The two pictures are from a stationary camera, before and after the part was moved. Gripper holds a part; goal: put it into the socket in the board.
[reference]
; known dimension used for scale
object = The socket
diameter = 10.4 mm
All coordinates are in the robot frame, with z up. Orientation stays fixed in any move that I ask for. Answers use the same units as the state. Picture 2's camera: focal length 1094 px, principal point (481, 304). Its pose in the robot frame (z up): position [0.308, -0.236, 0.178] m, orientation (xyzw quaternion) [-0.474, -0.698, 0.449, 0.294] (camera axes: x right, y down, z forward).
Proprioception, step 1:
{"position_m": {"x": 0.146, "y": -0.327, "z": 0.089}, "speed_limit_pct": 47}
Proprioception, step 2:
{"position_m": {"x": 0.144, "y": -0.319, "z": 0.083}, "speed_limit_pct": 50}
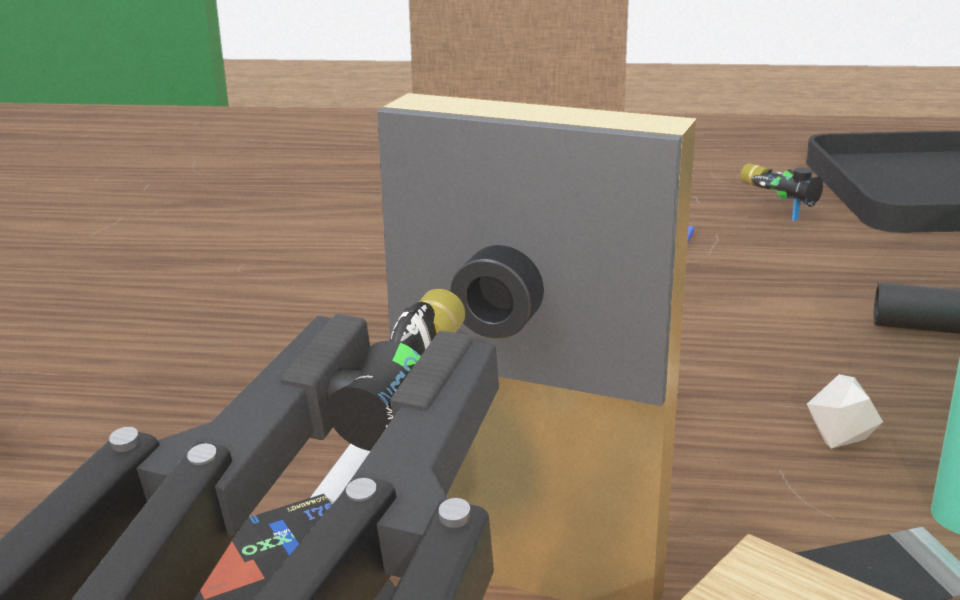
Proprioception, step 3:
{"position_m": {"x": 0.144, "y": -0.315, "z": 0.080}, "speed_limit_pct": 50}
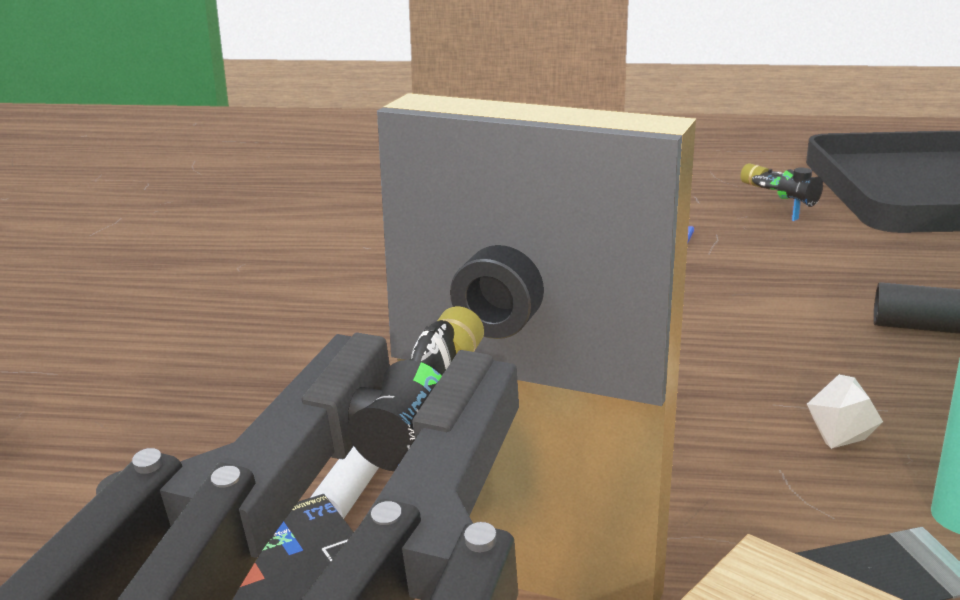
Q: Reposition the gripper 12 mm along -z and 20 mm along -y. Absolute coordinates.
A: {"x": 0.144, "y": -0.335, "z": 0.068}

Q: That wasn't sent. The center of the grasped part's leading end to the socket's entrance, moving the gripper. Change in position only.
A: {"x": -0.011, "y": 0.001, "z": 0.001}

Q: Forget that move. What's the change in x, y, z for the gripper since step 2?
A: {"x": 0.000, "y": 0.004, "z": -0.003}

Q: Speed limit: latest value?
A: 50%
